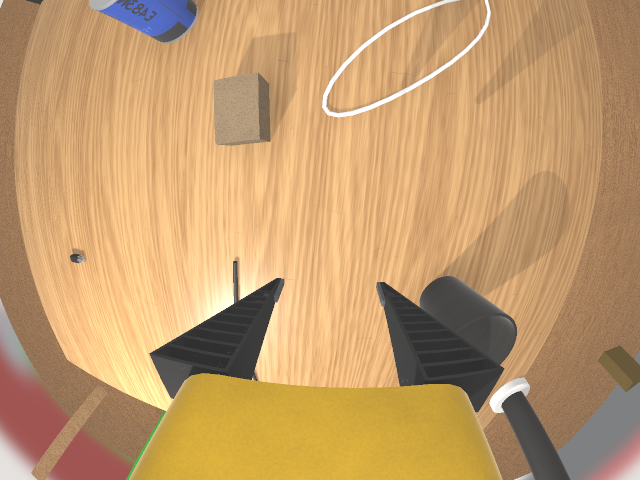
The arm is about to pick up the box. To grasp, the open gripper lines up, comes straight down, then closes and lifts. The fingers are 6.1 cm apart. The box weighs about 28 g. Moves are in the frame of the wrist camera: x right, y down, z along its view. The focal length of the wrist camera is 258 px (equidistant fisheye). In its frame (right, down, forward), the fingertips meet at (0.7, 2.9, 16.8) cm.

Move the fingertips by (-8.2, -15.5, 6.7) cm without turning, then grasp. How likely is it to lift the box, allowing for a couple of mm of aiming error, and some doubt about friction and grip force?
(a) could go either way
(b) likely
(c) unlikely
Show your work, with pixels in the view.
Open fingertips: (219, 118) and (275, 114)
Their height above the table: 0.8 cm
Way in: clear.
The fingers overlap it by 3.2 cm from their tips.
Width at the pads: 4.3 cm
Once gripped, the pads press on it head-on.
Weight: about 28 g
Center of mass: (243, 111), 0.3 cm horizontally from the middle of where it's gripped
The pads can hold that.
Answer: b

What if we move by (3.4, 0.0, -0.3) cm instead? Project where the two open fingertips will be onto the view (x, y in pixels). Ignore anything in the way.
(335, 282) and (424, 283)

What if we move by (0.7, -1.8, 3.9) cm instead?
(299, 252) and (374, 254)
